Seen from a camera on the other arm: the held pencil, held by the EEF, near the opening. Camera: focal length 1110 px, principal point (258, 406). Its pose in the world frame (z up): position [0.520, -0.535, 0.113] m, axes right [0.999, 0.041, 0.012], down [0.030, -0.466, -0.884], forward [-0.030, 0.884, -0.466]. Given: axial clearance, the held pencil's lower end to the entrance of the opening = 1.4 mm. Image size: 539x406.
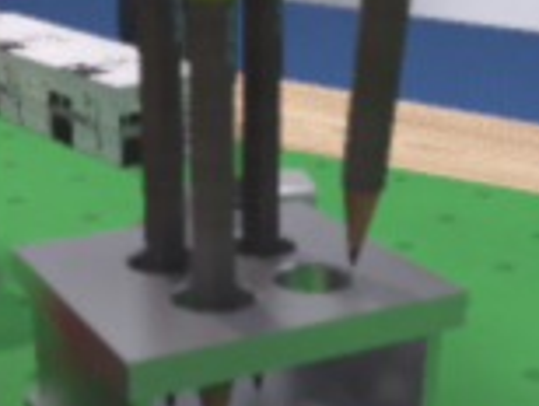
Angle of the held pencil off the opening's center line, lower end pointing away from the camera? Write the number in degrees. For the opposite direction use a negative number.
+8
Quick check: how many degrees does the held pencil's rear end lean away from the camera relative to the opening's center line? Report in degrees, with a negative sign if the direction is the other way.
-8
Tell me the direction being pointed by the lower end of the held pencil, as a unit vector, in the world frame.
[-0.05, 0.14, -0.99]
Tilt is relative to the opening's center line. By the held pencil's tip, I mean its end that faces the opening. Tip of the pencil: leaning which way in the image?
Left
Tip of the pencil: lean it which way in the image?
Right
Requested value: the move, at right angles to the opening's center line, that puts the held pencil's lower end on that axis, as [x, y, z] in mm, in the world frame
[-7.0, -2.3, 0.0]
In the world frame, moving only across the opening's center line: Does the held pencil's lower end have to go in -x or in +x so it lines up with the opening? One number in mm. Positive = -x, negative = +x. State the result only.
+7.0
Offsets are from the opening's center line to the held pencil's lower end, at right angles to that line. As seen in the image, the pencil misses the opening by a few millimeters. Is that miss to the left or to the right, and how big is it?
To the right, 6.9 mm
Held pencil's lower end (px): (352, 265)
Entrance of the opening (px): (312, 277)
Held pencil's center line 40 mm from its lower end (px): (380, 38)
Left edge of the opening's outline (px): (272, 275)
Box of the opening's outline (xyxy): [272, 262, 353, 292]
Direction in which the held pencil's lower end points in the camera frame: [-0.06, 0.81, 0.58]
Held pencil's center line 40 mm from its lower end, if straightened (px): (365, 29)
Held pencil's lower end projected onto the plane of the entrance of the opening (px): (351, 273)
